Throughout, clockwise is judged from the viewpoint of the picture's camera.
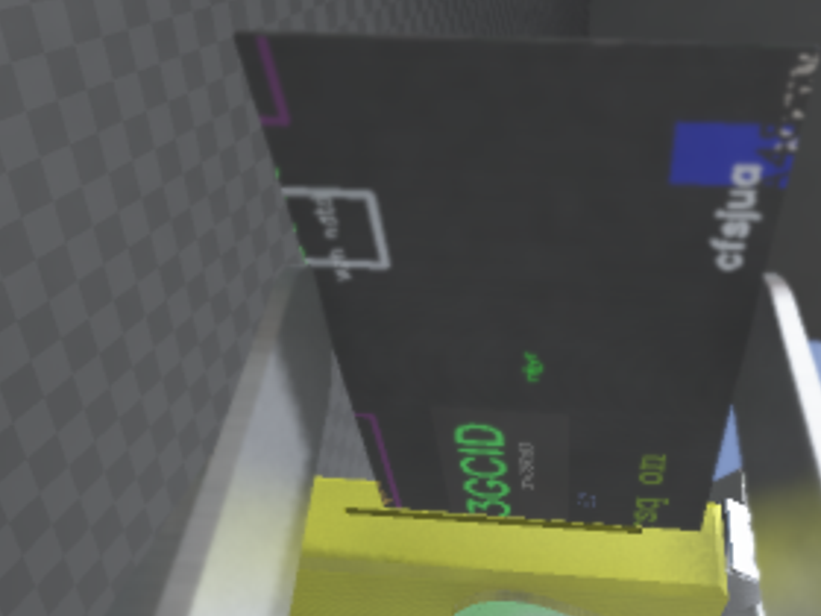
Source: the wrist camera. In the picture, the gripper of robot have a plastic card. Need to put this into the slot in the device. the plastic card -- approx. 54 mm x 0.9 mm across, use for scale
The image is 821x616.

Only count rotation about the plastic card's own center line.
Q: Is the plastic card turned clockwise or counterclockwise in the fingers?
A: Clockwise
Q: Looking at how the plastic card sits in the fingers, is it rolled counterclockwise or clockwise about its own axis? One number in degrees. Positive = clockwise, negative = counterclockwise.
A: 5
